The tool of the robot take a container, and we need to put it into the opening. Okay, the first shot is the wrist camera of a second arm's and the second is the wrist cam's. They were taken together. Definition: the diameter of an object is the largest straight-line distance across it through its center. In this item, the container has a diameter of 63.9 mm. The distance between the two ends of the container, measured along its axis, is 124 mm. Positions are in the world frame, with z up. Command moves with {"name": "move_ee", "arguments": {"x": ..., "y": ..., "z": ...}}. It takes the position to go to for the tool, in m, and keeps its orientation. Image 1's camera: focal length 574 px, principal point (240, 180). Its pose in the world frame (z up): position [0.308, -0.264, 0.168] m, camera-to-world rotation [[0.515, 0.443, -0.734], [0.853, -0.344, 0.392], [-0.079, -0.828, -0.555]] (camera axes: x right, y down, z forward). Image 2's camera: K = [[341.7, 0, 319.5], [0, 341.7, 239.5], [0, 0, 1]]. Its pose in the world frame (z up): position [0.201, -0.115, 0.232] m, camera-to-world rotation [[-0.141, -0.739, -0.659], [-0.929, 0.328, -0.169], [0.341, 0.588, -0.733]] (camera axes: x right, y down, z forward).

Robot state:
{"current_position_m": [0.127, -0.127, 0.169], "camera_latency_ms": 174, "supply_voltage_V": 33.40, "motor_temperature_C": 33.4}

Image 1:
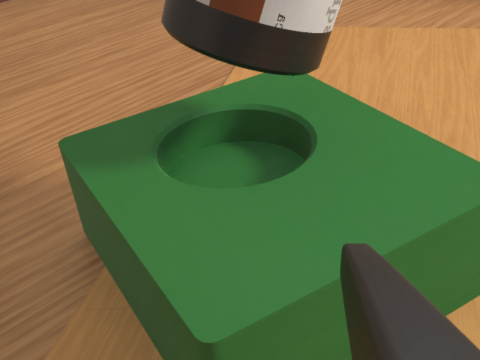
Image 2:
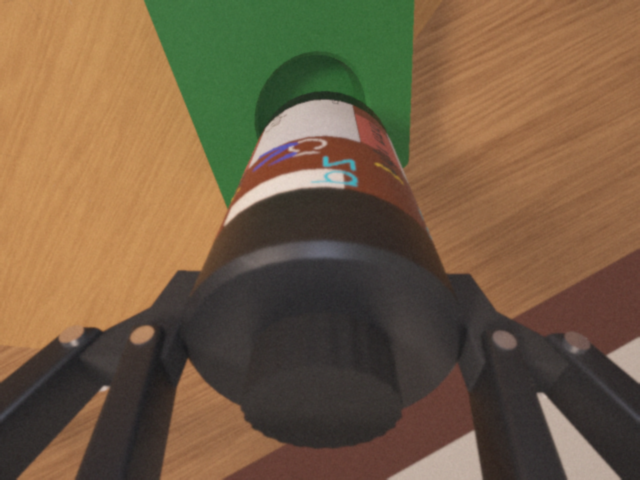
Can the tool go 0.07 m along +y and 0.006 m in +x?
{"name": "move_ee", "arguments": {"x": 0.133, "y": -0.057, "z": 0.169}}
